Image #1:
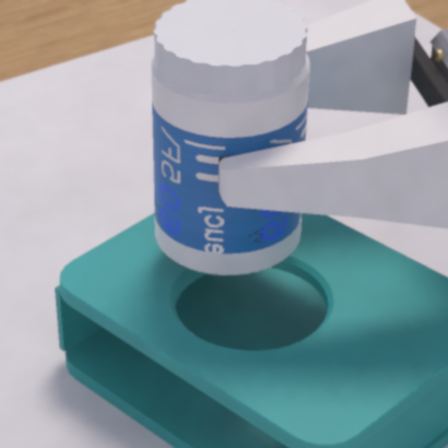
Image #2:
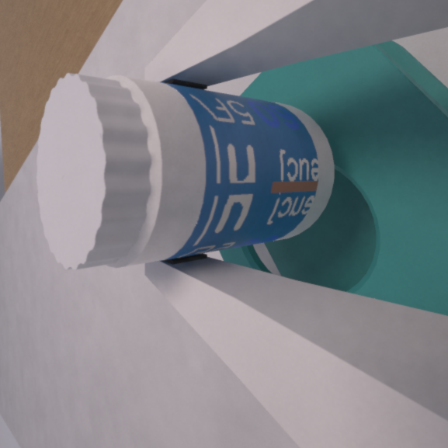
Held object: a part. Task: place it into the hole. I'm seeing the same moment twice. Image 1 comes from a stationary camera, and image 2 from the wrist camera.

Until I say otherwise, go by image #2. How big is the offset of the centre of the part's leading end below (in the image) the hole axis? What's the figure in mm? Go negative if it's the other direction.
-25.0
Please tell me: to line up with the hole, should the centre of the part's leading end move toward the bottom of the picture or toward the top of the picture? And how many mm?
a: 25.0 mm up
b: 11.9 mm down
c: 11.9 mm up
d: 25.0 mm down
d
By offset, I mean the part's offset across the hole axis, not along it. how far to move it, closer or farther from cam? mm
closer, 0.7 mm
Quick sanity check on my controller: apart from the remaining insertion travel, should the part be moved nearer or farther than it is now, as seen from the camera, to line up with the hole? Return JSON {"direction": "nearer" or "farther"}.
{"direction": "nearer"}
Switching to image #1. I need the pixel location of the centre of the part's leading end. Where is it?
(227, 234)
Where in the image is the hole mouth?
(251, 297)
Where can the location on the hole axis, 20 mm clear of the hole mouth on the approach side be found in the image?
(252, 257)
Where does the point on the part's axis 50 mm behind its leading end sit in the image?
(229, 127)
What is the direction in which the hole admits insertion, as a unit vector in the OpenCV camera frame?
[0.04, 0.77, 0.63]
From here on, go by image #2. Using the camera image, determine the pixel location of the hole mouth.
(293, 227)
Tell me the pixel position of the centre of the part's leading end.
(265, 171)
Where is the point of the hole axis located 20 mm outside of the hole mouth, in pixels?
(264, 231)
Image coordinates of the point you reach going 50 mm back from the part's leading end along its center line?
(174, 171)
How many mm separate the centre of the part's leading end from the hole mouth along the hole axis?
14.0 mm
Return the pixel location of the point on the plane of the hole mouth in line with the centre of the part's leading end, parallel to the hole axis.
(285, 171)
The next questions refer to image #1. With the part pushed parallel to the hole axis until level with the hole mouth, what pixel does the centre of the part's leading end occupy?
(227, 262)
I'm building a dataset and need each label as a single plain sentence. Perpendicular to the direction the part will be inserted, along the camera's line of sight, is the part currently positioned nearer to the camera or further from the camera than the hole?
It is positioned further from the camera.
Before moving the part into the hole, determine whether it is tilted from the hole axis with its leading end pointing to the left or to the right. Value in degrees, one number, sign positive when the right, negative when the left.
0
